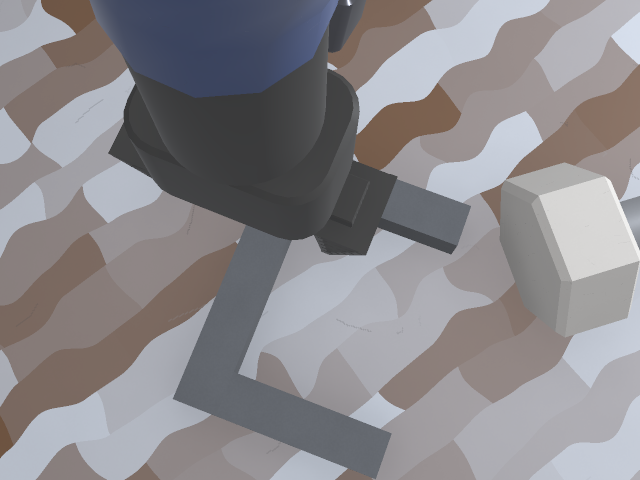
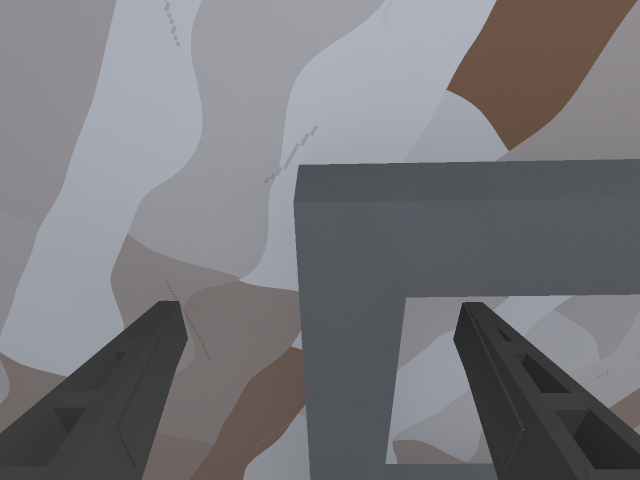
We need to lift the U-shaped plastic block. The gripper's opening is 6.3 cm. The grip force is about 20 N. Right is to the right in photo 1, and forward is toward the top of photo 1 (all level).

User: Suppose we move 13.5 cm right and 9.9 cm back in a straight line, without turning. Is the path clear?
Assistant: No.
